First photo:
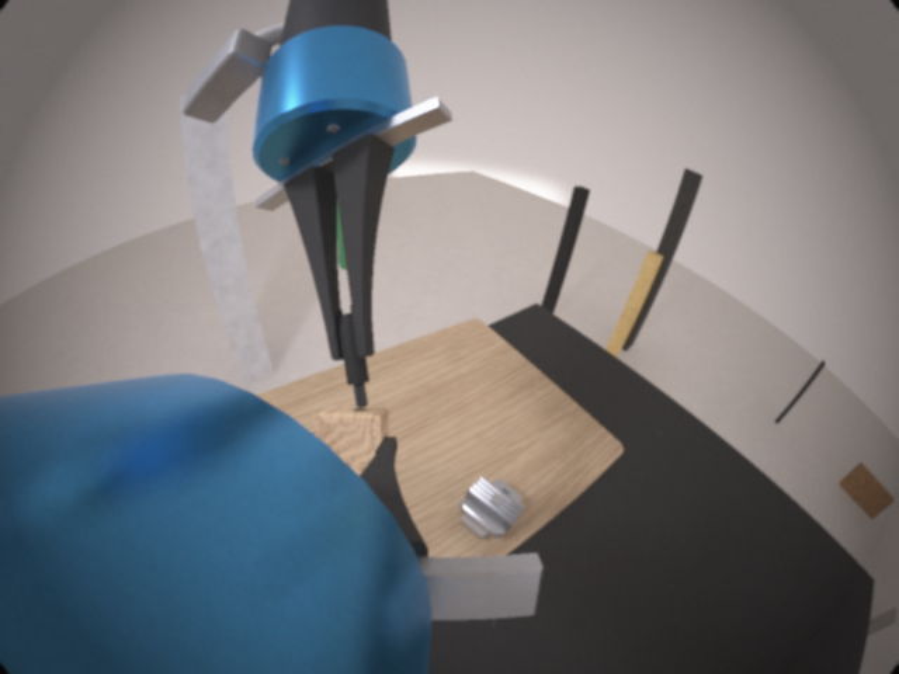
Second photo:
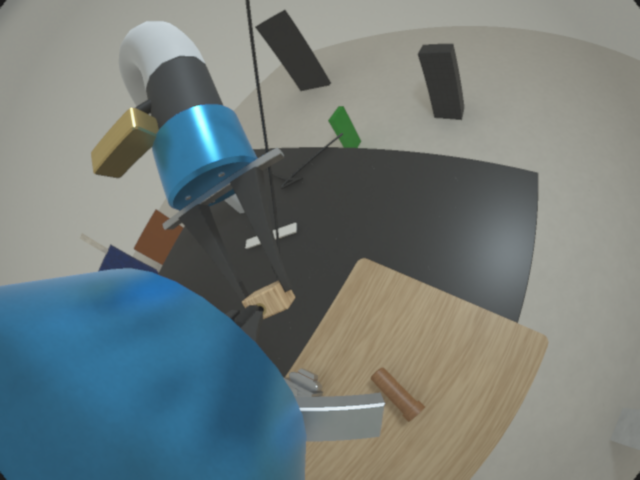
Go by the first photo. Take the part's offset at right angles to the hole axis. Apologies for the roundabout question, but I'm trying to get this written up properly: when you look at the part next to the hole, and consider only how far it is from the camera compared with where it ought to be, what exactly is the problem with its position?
It's too close to the camera
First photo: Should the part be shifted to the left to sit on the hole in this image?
Yes
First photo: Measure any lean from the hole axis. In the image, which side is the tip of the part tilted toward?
Right
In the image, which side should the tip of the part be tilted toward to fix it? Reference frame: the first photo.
Left
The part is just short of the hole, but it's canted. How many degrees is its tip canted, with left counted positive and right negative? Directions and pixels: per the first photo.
-8°
